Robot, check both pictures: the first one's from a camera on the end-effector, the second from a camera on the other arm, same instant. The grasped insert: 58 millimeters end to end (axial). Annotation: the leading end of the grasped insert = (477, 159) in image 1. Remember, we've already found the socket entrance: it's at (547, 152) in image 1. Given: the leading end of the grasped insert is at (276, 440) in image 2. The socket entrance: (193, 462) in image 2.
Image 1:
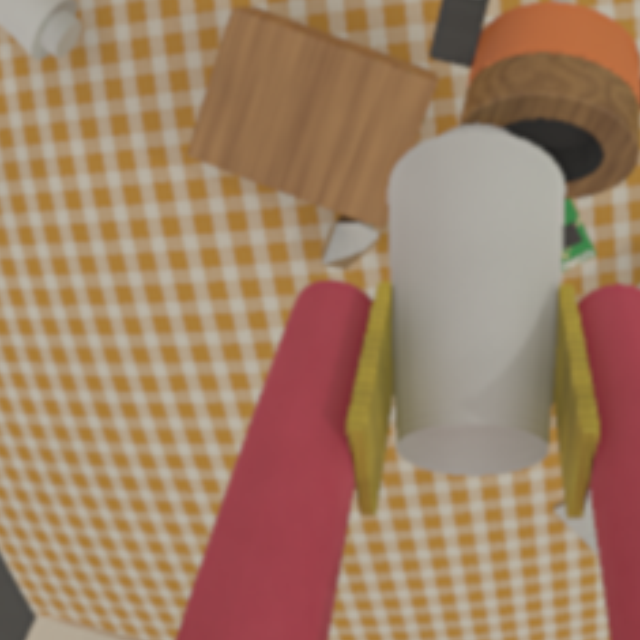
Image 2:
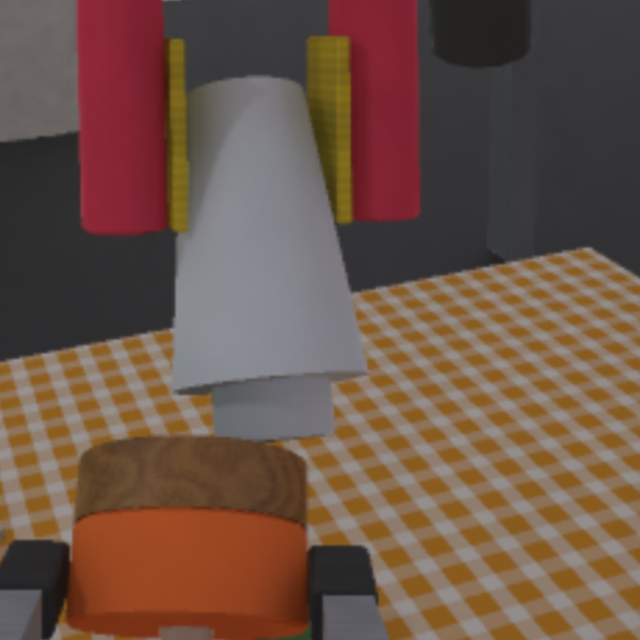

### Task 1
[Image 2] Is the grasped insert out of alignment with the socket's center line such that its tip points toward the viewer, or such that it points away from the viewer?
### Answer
Away
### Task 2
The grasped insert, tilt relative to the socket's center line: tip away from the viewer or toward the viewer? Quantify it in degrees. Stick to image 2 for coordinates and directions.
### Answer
Away, 12 deg
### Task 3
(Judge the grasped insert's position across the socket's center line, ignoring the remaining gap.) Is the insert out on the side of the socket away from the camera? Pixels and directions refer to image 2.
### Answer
Yes
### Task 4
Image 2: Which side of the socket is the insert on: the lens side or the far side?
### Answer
the far side
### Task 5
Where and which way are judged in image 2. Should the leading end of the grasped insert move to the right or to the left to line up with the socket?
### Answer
Left
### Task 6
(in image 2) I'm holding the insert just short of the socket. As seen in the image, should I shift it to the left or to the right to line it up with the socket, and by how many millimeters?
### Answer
To the left, 13.0 mm
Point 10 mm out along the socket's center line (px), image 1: (541, 196)
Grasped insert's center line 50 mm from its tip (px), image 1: (473, 402)
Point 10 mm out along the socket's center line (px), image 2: (196, 398)
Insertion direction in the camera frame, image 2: [-0.02, 0.87, -0.50]
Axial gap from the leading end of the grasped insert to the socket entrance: 4.0 mm
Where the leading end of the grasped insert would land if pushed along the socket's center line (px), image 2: (275, 466)
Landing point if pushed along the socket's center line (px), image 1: (480, 142)
